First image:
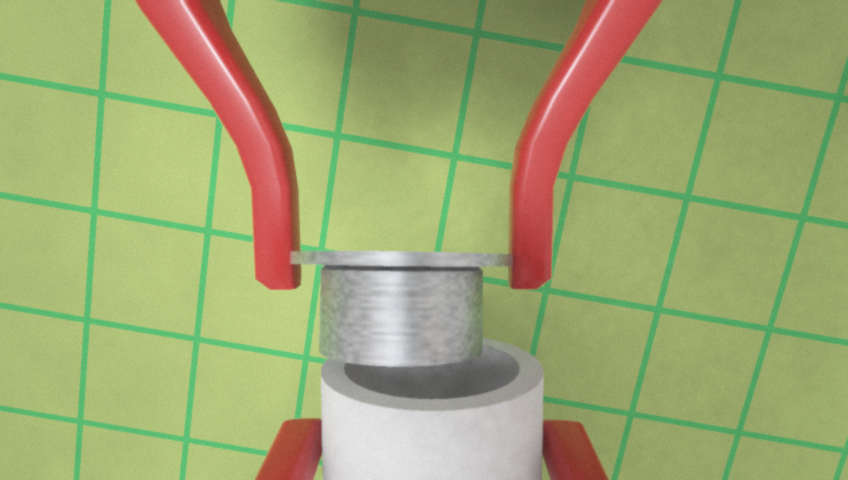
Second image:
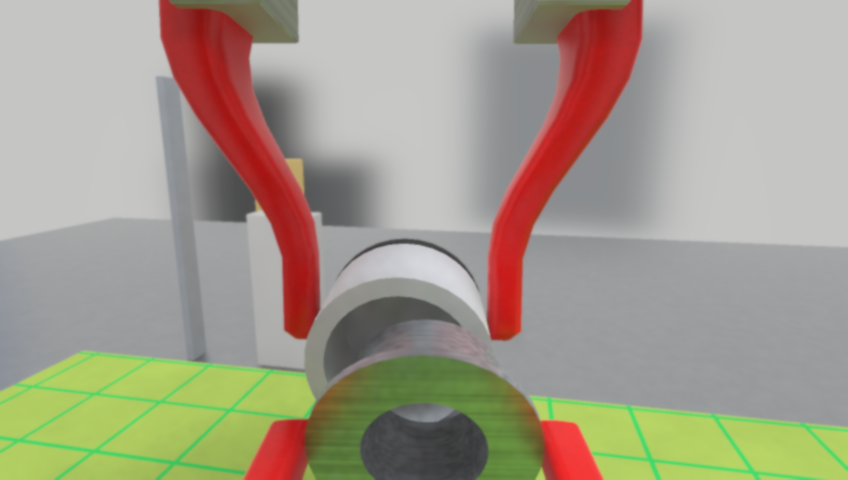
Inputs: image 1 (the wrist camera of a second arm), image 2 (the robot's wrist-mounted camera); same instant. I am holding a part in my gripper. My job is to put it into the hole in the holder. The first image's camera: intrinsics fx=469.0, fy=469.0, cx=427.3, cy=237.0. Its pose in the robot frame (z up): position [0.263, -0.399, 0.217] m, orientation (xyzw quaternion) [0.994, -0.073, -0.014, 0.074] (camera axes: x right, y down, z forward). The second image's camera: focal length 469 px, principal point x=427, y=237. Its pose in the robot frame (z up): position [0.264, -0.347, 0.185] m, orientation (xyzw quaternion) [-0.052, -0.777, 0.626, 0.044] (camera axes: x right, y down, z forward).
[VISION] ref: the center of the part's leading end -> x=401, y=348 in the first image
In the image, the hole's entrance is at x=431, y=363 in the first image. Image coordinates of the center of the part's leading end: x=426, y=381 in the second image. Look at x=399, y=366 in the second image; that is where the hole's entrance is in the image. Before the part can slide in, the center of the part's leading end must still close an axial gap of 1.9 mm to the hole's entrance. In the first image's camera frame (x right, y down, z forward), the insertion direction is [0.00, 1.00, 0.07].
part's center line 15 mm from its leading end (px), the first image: x=402, y=263
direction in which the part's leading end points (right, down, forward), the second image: [0.02, -0.40, 0.92]
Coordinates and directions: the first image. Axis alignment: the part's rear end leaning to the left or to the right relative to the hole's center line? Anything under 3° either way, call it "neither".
neither
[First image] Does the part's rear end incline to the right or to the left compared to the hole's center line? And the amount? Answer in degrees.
right, 1.0°
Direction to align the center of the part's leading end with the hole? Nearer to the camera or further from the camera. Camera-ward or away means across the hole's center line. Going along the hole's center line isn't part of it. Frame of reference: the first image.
nearer
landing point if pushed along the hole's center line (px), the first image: x=401, y=358
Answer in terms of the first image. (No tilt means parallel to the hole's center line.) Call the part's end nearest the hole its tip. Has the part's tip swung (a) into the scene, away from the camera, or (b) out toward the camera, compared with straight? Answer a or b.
b
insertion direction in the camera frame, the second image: [0.01, -0.29, 0.96]
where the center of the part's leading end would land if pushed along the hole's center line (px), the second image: x=426, y=376
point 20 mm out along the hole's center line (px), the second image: x=390, y=436
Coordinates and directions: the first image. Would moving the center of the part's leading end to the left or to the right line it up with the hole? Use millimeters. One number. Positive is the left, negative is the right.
-5.3
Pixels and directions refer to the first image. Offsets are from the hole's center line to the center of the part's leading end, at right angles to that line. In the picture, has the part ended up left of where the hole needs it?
Yes
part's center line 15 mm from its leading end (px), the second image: x=424, y=443
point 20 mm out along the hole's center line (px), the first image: x=431, y=248
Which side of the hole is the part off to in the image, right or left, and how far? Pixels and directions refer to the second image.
Right, 5.5 mm
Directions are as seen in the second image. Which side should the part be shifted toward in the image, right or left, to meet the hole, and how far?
Left, 5.5 mm
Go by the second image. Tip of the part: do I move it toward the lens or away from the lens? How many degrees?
Away from the lens, 7.1°
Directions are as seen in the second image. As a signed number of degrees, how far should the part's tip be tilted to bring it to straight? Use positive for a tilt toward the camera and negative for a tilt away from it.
-7.1°
